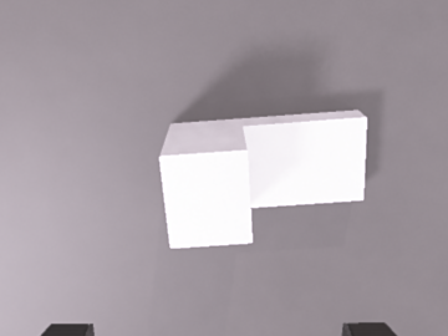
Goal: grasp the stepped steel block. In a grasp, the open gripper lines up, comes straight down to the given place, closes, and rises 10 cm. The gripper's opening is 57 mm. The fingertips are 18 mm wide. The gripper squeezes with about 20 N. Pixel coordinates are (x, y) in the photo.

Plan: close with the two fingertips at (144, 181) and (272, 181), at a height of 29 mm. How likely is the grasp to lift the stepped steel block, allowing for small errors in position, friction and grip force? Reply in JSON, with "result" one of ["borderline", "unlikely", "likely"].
{"result": "likely"}
